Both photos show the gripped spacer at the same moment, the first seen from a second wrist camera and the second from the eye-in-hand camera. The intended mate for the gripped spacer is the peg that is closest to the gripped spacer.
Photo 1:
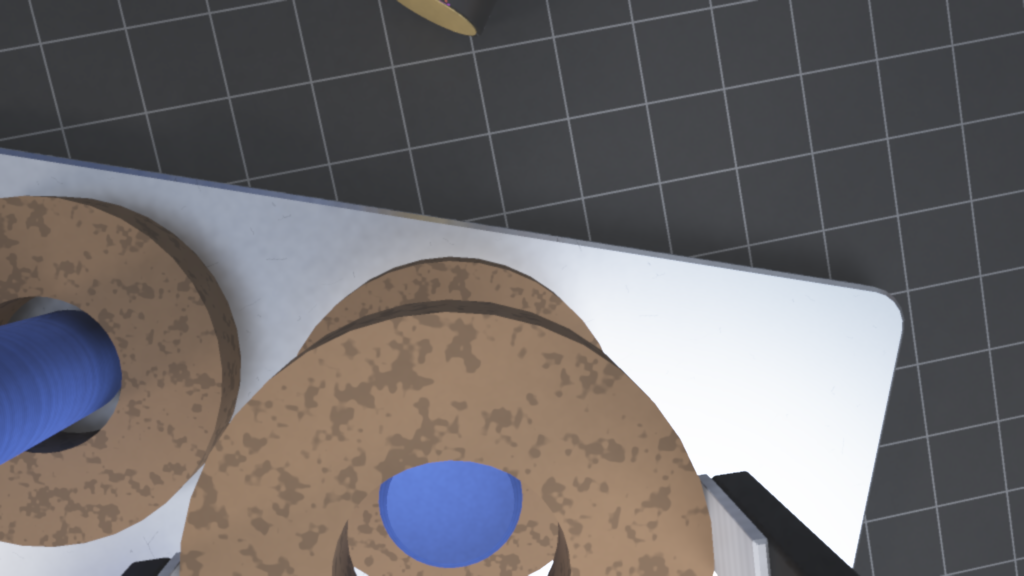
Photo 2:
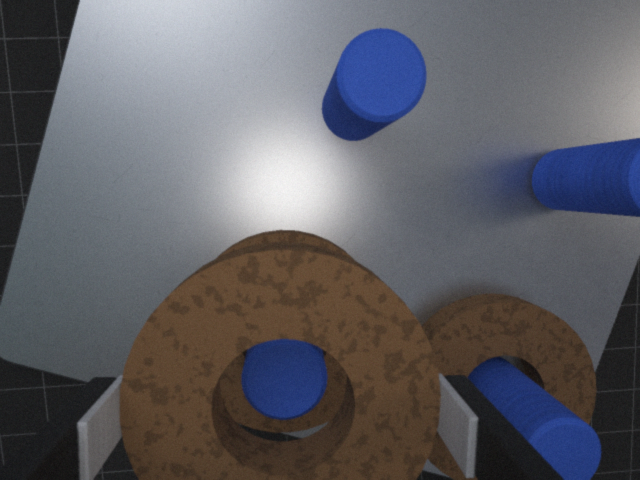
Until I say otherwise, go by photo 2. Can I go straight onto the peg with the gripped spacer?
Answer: Yes. It's lined up and straight, so guide it straight on.
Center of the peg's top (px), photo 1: (450, 502)
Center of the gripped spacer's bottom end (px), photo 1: (453, 532)
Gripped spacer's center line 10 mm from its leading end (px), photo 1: (452, 567)
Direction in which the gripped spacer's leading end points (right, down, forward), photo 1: [-0.06, -0.10, 0.99]
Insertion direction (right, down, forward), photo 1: [-0.07, -0.11, 0.99]
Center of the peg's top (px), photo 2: (284, 381)
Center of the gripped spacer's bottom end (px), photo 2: (284, 381)
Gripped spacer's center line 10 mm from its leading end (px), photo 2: (284, 402)
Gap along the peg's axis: 0.5 cm
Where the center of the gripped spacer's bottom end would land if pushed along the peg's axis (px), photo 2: (284, 372)
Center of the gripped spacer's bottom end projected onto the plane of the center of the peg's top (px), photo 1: (454, 516)
